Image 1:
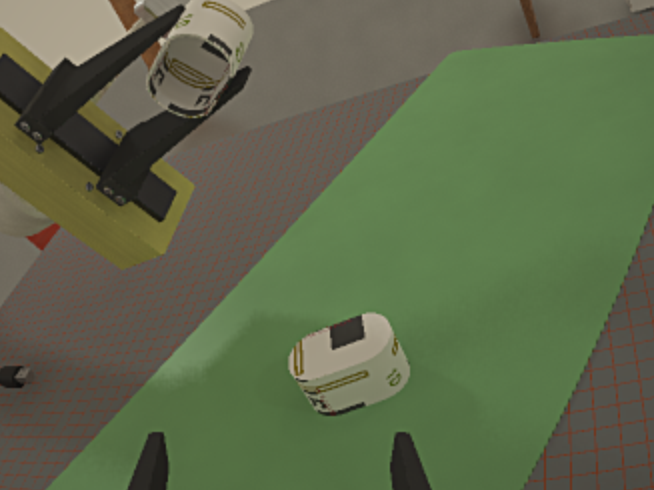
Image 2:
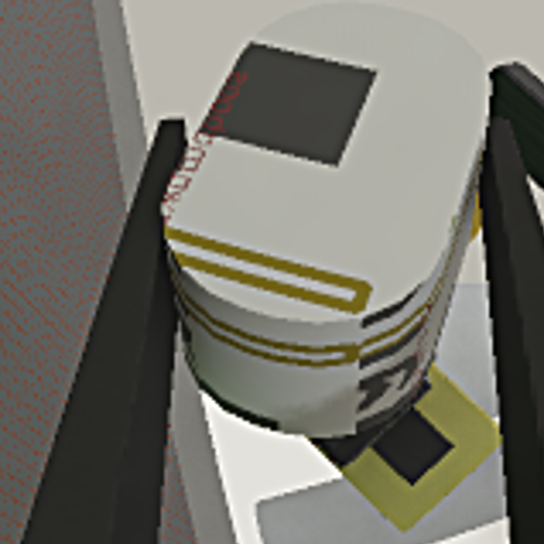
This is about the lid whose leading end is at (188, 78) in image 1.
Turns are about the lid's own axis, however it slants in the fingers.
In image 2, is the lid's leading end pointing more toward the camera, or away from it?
Away
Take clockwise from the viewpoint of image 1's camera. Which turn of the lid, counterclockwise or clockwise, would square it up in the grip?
Clockwise
